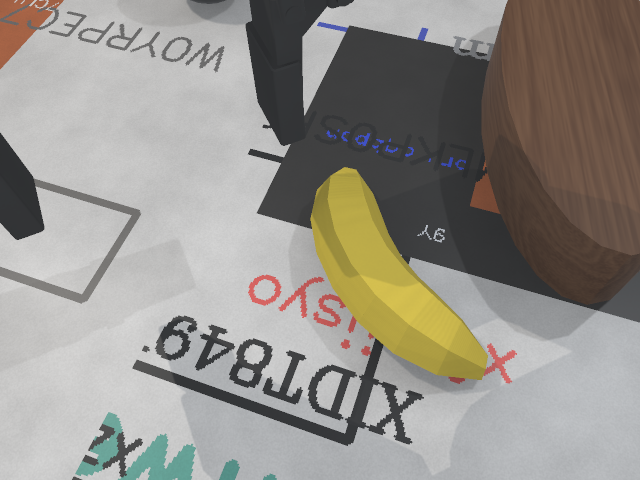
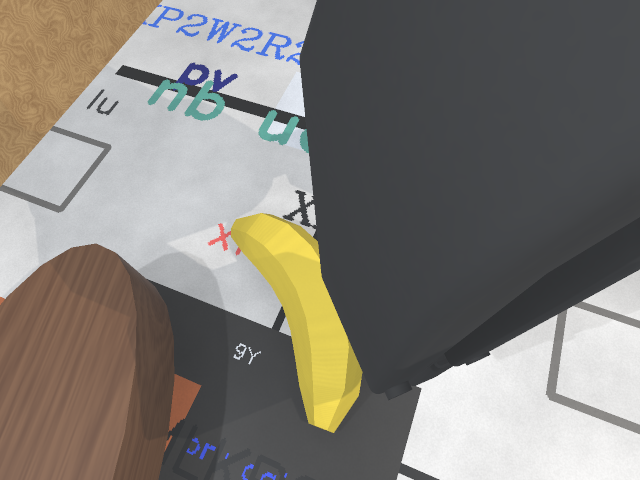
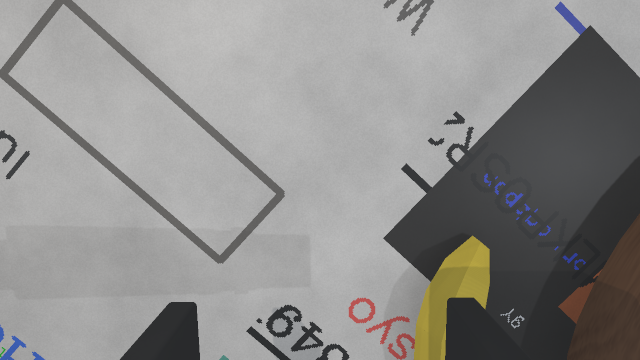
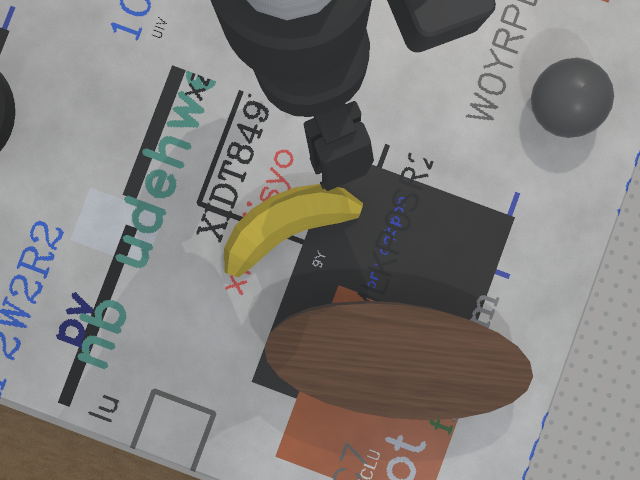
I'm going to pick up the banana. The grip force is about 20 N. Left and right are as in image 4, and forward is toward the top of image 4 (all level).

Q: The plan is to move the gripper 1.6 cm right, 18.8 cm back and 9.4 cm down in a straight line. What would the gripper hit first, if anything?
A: The oval block
